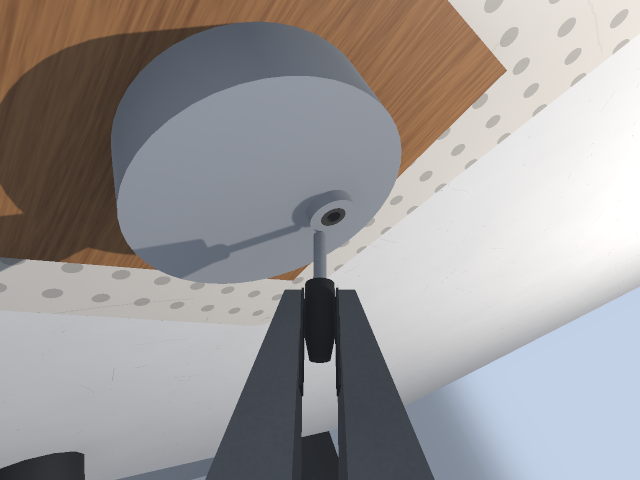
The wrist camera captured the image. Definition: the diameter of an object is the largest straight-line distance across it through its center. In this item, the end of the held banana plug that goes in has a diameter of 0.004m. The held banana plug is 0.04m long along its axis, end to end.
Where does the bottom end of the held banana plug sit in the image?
[319, 233]
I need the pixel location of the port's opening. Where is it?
[333, 217]
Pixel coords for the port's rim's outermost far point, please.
[335, 220]
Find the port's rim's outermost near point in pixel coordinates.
[331, 213]
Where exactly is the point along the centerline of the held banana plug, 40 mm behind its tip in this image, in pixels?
[319, 359]
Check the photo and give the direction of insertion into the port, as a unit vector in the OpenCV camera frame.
[-0.35, -0.77, 0.53]
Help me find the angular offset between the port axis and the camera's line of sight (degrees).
57°
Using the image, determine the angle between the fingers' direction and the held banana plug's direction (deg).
0°
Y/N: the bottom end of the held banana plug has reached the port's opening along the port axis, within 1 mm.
yes
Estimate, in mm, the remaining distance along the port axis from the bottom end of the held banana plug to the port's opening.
0.6 mm
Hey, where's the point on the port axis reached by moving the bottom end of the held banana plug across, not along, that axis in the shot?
[334, 218]
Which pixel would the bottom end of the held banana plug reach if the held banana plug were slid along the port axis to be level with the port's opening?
[319, 231]
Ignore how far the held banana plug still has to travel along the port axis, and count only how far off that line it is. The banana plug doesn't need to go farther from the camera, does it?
No, it doesn't.
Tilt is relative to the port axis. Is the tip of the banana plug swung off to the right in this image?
Yes.
